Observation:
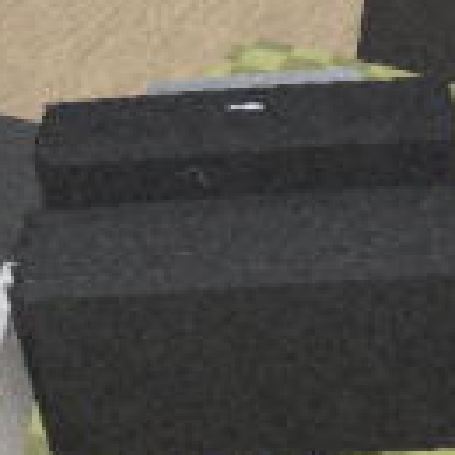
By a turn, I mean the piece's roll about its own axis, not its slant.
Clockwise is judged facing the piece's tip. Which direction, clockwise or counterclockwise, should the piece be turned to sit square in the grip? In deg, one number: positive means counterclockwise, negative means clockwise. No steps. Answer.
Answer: +4.4

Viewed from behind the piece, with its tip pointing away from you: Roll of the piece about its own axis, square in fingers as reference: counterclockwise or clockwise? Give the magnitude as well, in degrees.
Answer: 4.4° counterclockwise
